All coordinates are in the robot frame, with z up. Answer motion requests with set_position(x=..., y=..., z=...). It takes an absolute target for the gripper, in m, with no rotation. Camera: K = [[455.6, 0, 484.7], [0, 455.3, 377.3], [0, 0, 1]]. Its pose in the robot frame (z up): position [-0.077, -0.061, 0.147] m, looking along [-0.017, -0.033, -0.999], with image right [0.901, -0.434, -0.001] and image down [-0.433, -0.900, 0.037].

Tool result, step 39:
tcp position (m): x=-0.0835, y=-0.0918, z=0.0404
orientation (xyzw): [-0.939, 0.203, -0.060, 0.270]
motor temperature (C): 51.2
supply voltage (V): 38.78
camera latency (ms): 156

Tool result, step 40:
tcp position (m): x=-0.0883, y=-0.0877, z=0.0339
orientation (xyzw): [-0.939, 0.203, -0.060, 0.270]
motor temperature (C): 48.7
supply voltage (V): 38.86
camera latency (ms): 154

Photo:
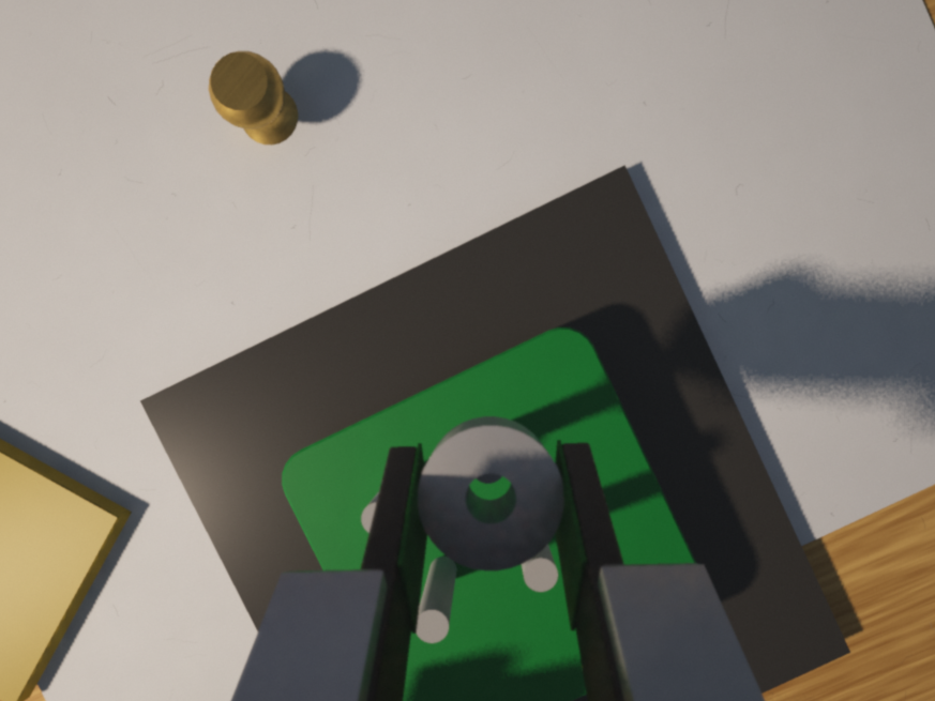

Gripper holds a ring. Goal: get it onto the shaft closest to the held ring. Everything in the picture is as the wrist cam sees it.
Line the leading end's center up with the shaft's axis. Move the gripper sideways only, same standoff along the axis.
set_position(x=-0.0884, y=-0.0872, z=0.0339)
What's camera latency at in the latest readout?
154 ms
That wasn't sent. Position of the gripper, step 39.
x=-0.0835, y=-0.0918, z=0.0404
